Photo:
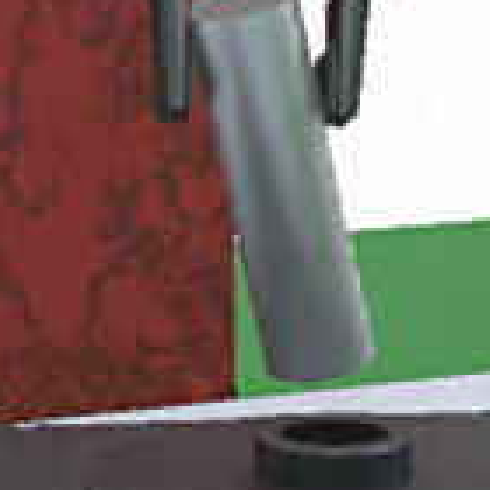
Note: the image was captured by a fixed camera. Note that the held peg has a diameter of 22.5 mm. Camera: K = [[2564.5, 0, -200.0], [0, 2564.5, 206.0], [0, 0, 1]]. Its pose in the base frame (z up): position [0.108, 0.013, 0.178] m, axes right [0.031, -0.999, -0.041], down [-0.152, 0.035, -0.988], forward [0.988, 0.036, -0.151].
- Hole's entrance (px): (334, 432)
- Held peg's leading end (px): (319, 358)
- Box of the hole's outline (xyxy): [278, 419, 390, 446]
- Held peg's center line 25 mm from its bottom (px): (295, 249)
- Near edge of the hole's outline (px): (334, 446)
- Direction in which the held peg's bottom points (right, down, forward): [0.26, 0.91, 0.32]

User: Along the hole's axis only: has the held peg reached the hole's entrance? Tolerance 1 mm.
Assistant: No
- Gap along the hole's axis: 14.8 mm
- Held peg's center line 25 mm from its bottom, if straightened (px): (318, 239)
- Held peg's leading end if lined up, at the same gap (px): (333, 362)
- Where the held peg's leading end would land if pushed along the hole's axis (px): (320, 427)

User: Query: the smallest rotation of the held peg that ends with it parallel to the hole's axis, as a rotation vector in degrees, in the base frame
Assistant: [13, 11, 0]

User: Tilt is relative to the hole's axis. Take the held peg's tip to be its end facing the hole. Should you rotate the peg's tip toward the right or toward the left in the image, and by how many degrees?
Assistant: Toward the left, 10.5°

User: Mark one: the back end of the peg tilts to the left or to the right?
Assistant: left

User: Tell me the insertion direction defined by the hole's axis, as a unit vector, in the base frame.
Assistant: [0.00, 0.00, -1.00]

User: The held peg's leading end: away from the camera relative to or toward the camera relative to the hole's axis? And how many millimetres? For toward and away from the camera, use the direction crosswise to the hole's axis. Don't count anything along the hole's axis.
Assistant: Can't tell exactly from this view: probably between 6.0 mm toward and 7.0 mm away. I'd look again from closer, or from another side.

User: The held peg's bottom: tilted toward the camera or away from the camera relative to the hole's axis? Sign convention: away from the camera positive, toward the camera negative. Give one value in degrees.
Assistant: 13.0

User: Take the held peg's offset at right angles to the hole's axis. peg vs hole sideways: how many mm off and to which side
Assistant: 2.7 mm, left
